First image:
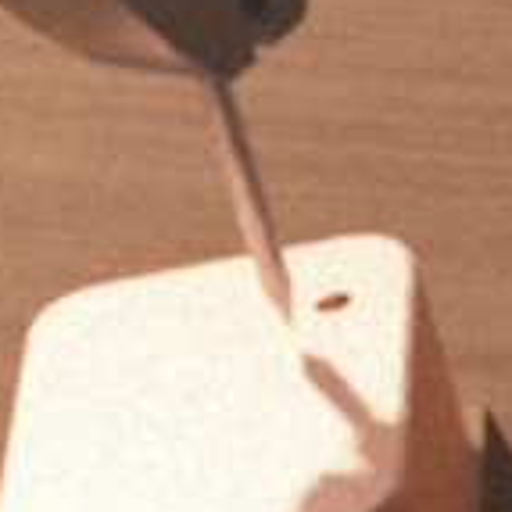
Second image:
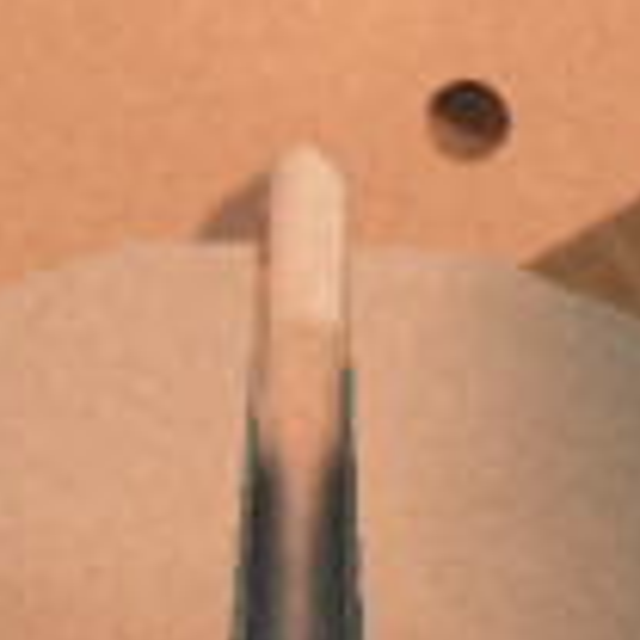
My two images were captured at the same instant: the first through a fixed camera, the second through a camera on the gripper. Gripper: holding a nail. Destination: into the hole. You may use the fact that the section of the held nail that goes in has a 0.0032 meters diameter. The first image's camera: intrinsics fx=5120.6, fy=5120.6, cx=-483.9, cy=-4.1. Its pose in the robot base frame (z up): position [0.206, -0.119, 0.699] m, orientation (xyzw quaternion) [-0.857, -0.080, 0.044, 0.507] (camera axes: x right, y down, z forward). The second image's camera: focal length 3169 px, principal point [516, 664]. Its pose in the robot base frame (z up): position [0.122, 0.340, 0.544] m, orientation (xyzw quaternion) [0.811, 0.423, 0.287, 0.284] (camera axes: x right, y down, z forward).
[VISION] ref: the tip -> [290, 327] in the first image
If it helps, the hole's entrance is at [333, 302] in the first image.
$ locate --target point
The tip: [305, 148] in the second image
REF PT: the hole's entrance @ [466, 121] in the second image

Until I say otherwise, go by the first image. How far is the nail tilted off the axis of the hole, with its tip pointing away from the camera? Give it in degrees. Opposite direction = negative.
0

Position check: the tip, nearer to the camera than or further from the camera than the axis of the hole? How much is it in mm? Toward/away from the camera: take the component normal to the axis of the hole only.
nearer, 5.6 mm

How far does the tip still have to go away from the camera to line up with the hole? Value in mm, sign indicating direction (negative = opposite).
5.6

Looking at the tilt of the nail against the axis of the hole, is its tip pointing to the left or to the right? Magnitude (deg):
0 deg

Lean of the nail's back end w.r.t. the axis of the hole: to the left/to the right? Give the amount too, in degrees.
0 deg
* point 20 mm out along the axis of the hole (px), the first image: [279, 131]
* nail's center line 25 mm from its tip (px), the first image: [221, 111]
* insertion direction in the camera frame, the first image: [0.32, 0.86, 0.40]
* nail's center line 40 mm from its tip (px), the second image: [297, 559]
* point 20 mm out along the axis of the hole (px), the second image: [485, 291]
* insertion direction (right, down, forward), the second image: [-0.05, -0.49, 0.87]
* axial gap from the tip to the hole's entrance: 2.0 mm
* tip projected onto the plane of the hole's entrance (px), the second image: [305, 134]
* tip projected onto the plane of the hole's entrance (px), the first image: [295, 343]
